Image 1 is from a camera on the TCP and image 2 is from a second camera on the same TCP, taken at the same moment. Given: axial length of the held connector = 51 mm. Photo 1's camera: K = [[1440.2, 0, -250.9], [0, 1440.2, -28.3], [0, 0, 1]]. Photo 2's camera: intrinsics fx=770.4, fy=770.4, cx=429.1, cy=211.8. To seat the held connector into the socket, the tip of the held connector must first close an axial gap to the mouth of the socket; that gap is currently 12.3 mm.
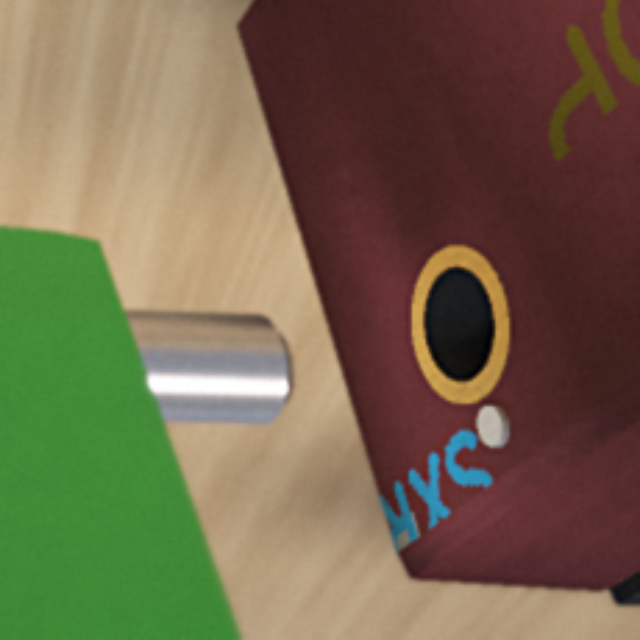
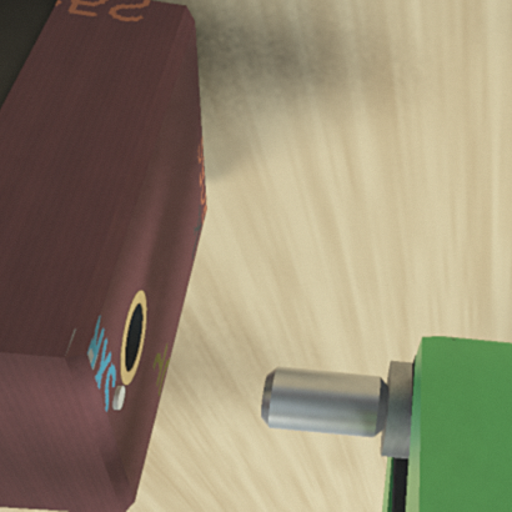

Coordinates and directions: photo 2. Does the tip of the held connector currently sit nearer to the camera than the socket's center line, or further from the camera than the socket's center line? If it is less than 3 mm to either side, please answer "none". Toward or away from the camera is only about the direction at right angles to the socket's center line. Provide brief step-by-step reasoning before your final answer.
Photo 2: tip at (264, 395), socket at (133, 337)
Photo 1: tip at (275, 368), socket at (458, 323)
Let g be the gap along the axis, d the offset away from photo 2's camera, and s the offset downward in photo 2
s ≈ 4.1 mm
In photo 2 it looks 11.8 mm out along the axis: 0.98 g + 0.21 d - 0.01 s = 11.8
In photo 1 it looks 3.1 mm across the axis (down is positive): -0.86 d + 0.52 s = 3.1
Solving: g = 12.3 mm, d = -1.1 mm
Answer: none
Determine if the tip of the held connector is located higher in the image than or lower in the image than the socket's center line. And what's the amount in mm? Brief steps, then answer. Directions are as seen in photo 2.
Tip at (264, 395), socket at (133, 337)
Gap along the axis ≈ 12.3 mm
Pushed straight in, it lands at (123, 384)
Its miss has a component of 47.8 px toward the bottom of the picture
Scale that way ≈ 11.51 px/mm
Offset = 47.8 / 11.51 = 4.2 mm
Answer: lower, 4.2 mm
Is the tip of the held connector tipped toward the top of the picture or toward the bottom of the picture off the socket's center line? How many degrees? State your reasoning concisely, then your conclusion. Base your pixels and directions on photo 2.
Tip at (264, 395)
10 mm back along its center line: (375, 406)
If it were straight, that would be at (374, 405)
The difference has a component of 1.1 px toward the bottom of the picture
At about 11.27 px/mm, that's 1.1 / 11.27 = 0.1 mm
Its back end leans asin(0.1 / 10) = 1° that way, so its tip points toward the top of the picture
Answer: up, 1°
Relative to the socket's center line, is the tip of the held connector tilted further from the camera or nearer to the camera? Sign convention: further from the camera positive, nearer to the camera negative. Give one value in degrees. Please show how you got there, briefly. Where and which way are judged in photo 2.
If it were straight, the held connector would be seen about 87° from end-on
It's seen about 84° from end-on
Its back end leans 87 - 84 = 3° nearer to the camera, so its tip points further from the camera
Answer: 3
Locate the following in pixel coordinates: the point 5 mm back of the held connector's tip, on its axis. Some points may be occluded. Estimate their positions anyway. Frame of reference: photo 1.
(182, 366)
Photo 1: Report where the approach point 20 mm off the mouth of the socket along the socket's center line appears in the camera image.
(112, 292)
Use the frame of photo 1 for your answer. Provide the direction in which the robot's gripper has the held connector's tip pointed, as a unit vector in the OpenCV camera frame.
[0.99, 0.06, 0.13]
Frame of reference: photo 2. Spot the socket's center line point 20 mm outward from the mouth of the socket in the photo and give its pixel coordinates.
(353, 357)
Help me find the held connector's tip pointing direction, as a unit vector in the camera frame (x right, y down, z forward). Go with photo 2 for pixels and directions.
[-0.99, -0.12, -0.08]
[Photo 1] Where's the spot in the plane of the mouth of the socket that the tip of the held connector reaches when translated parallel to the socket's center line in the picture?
(495, 387)
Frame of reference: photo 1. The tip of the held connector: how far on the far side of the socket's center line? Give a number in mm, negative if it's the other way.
-2.9
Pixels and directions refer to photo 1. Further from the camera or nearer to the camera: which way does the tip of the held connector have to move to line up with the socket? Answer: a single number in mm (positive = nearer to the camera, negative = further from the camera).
-2.9
